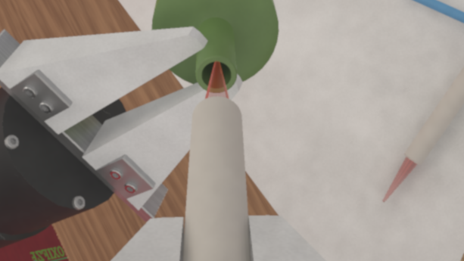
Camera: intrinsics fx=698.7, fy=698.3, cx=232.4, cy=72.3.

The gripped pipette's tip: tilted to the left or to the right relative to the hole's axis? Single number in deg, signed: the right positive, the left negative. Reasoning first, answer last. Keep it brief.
Tip at [217, 63]
50 mm back along its center line: [216, 151]
If it were straight, that would be at [219, 150]
The difference has a component of 2.6 px to the left
At about 4.27 px/mm, that's 2.6 / 4.27 = 0.6 mm
Its tail end leans asin(0.6 / 50) = 1° that way, so its tip points to the right
=> 1
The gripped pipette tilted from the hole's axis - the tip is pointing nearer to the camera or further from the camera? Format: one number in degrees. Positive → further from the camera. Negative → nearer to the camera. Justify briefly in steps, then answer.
Tip at [217, 63]
50 mm back along its center line: [216, 151]
If it were straight, that would be at [219, 150]
The difference has a component of 1.7 px further from the camera
At about 3.68 px/mm, that's 1.7 / 3.68 = 0.5 mm
Its tail end leans asin(0.5 / 50) = 1° that way, so its tip points nearer to the camera
=> -1
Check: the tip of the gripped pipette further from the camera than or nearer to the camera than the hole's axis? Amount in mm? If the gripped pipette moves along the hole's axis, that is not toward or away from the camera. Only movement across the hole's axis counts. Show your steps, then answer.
Tip at [217, 63], hole at [216, 75]
Gap along the axis ≈ 2.8 mm
Pushed straight in, it lands at [217, 59]
Its miss has a component of 15.6 px nearer to the camera
Scale that way ≈ 3.0 px/mm
Offset = 15.6 / 3.0 = 5.2 mm
=> Nearer, 5.2 mm
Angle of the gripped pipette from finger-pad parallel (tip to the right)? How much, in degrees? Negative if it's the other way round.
1
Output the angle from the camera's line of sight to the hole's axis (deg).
25°
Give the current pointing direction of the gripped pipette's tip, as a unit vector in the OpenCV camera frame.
[-0.02, -0.43, 0.90]
